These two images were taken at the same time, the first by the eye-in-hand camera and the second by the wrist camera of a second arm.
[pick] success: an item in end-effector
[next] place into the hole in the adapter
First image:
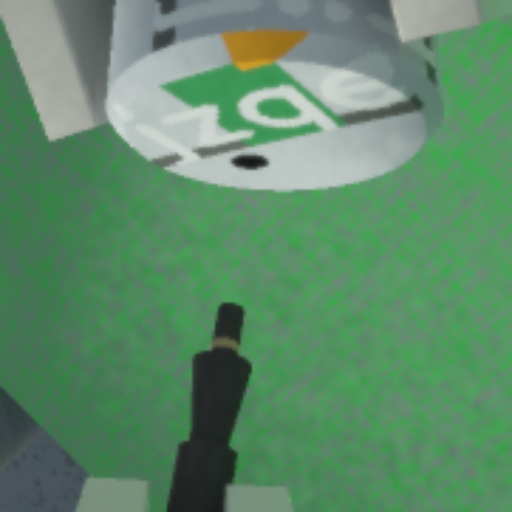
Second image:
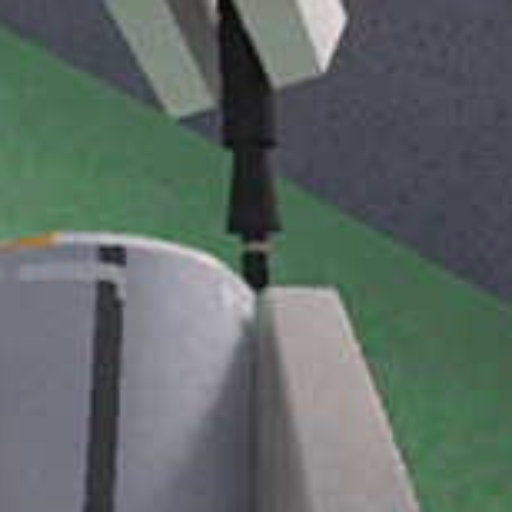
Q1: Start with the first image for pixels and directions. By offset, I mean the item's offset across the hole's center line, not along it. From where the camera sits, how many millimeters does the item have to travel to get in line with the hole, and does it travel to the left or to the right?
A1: 2 mm, to the right
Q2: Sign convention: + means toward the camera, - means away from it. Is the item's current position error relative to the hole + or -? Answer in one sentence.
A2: The error is -.
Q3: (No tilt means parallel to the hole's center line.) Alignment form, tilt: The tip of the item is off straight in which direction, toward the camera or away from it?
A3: The tip is off straight by 16° away from the camera.
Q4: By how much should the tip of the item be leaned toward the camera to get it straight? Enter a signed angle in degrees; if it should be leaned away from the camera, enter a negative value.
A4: 16°
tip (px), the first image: (231, 309)
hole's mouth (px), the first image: (249, 161)
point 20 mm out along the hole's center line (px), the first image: (244, 338)
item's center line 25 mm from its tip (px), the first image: (203, 477)
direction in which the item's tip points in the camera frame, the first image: [0.18, -0.88, 0.44]
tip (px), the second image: (255, 290)
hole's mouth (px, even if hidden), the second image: (147, 303)
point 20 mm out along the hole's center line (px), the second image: (151, 153)
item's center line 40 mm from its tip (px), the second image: (243, 26)
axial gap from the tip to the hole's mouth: 11 mm
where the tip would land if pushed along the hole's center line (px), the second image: (256, 360)
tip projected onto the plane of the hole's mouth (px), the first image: (233, 238)
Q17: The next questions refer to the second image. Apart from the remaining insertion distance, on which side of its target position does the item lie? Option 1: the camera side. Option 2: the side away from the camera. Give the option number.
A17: 2
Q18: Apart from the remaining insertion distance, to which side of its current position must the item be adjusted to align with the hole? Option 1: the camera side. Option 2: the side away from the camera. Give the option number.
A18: 1
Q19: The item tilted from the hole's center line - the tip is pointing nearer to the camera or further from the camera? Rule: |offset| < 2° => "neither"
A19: further
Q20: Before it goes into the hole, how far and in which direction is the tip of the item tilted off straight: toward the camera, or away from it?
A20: 17° away from the camera
